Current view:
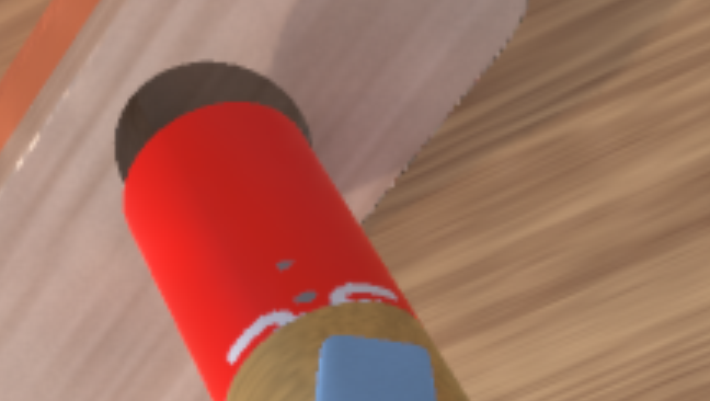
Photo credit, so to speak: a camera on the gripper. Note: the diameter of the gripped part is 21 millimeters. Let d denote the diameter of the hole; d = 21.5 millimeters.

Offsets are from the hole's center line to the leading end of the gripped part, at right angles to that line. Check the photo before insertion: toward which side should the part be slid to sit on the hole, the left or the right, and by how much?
The left, 1 mm

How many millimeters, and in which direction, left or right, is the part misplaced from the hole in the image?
1 mm, right

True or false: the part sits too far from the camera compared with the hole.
True

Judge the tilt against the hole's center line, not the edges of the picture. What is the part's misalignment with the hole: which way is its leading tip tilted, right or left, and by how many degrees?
Left, 24 degrees

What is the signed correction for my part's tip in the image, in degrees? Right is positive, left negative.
24°

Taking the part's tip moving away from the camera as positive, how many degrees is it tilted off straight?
-5°

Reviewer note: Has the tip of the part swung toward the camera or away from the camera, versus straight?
The tip has swung 5° toward the camera.
